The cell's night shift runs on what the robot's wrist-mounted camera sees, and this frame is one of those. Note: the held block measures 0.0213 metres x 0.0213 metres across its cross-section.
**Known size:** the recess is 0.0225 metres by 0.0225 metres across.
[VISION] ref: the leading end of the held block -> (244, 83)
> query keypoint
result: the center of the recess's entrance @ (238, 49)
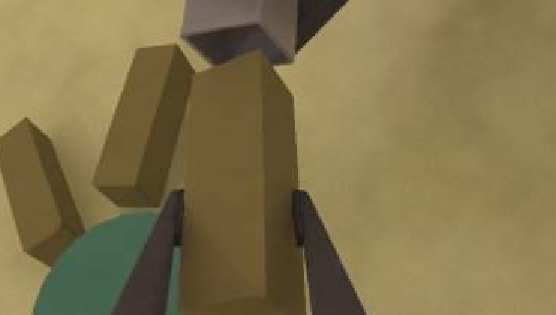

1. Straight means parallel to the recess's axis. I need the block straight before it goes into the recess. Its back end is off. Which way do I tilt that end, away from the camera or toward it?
Away from the camera.
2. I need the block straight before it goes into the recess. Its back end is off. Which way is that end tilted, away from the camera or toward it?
Toward the camera.
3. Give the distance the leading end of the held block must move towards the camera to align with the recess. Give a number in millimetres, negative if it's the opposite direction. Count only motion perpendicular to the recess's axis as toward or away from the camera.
5
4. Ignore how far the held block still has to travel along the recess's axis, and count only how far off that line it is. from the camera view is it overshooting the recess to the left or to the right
to the right
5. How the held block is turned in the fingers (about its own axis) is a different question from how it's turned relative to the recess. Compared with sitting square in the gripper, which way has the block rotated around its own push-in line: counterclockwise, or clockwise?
It has rotated counterclockwise, by 28 degrees.
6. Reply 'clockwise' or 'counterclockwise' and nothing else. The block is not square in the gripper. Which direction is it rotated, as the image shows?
counterclockwise
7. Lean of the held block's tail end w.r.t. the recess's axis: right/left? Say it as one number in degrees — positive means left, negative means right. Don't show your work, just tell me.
-4
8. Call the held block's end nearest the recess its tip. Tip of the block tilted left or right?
Left
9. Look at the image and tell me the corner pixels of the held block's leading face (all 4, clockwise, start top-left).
(197, 73), (259, 49), (288, 92), (230, 112)
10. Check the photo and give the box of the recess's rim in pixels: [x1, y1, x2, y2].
[184, 23, 289, 71]
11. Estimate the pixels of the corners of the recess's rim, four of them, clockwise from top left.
(184, 37), (257, 23), (289, 61), (222, 71)
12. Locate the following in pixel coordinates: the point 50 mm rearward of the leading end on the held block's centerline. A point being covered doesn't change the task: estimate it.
(243, 235)
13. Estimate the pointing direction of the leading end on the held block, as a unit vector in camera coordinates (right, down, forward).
[-0.01, -0.84, 0.55]
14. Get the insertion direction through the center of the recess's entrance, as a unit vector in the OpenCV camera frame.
[0.08, -0.96, 0.25]
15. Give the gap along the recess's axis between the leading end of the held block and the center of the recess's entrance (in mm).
8 mm
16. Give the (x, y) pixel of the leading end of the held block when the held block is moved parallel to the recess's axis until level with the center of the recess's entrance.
(246, 57)
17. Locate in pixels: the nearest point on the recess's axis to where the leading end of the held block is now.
(235, 74)
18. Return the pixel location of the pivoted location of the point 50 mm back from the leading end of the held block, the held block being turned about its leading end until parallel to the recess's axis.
(228, 256)
